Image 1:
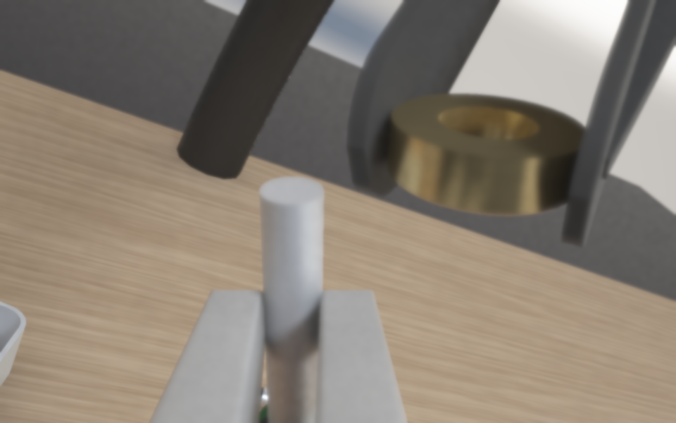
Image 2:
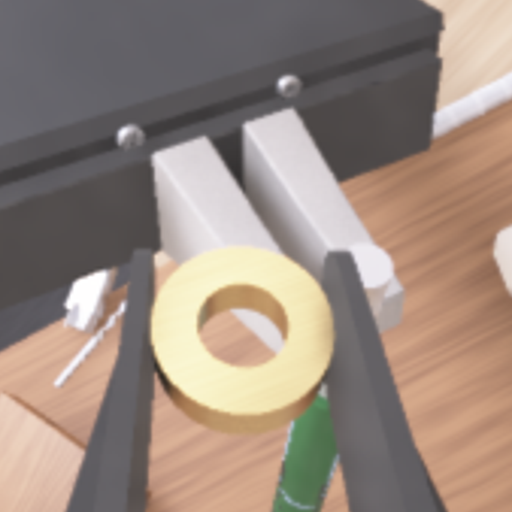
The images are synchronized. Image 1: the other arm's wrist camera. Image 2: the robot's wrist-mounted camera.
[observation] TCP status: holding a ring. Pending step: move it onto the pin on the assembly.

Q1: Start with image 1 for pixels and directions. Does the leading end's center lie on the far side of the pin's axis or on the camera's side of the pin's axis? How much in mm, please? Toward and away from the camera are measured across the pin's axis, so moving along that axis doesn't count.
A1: Far side, 6 mm
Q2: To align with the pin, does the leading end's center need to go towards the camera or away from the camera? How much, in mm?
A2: Towards, 6 mm
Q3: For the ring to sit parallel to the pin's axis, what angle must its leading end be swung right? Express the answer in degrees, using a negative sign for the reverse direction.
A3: 1.2
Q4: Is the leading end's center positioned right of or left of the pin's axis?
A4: Right
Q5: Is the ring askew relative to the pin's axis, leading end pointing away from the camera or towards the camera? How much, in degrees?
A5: Towards, 1.1°
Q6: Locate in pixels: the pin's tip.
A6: [291, 190]
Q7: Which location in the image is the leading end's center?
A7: [480, 173]
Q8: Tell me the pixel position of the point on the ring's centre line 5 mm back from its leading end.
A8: [486, 134]
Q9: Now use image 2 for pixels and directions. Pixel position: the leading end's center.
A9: [240, 348]
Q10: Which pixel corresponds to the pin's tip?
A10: [366, 264]
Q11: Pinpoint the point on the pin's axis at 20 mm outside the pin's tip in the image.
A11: [392, 174]
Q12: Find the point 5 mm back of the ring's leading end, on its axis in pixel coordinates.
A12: [242, 330]
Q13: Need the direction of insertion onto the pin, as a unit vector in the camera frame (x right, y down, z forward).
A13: [-0.02, 0.70, 0.72]
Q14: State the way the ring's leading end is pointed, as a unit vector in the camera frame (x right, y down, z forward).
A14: [0.00, 0.68, 0.73]
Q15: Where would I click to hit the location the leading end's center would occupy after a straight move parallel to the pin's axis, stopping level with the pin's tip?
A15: [240, 351]
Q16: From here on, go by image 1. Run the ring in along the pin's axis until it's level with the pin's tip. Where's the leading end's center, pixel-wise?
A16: [479, 179]
